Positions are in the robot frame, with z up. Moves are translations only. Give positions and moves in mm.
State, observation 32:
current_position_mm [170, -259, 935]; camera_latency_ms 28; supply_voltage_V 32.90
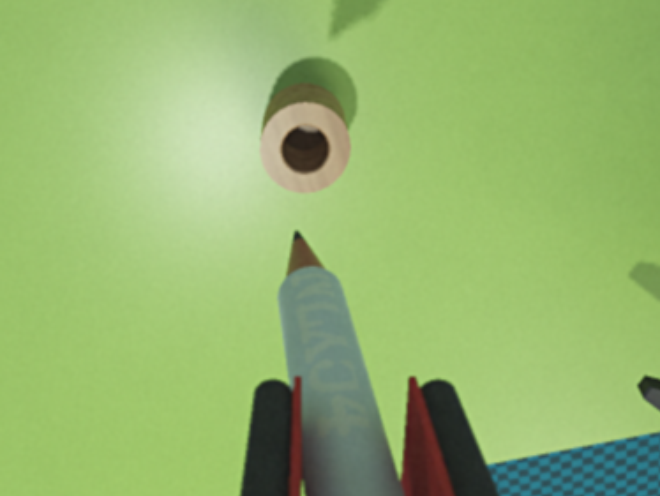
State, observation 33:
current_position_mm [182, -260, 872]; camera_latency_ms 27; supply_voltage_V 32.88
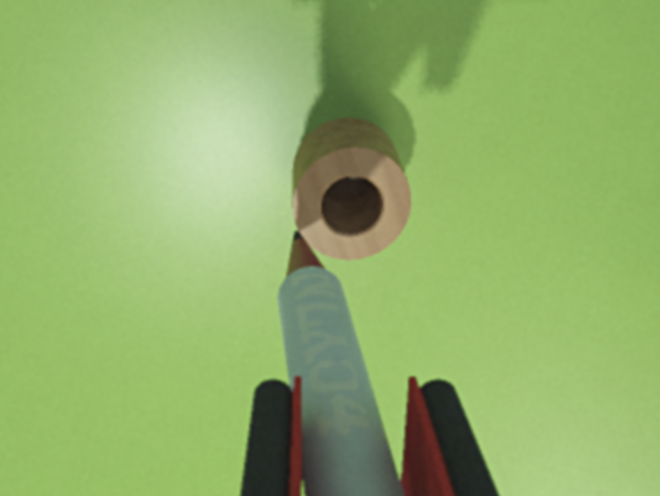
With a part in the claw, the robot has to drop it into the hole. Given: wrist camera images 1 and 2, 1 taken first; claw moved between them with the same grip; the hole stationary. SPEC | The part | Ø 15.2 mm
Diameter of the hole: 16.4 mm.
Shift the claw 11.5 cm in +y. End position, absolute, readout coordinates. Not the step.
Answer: [182, -145, 872]
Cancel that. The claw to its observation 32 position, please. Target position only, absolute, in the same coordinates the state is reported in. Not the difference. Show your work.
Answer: Now at [182, -260, 872]
Move by [-12, 1, 63]
x: 182 - 12 = 170
y: -260 + 1 = -259
z: 872 + 63 = 935
So: [170, -259, 935]
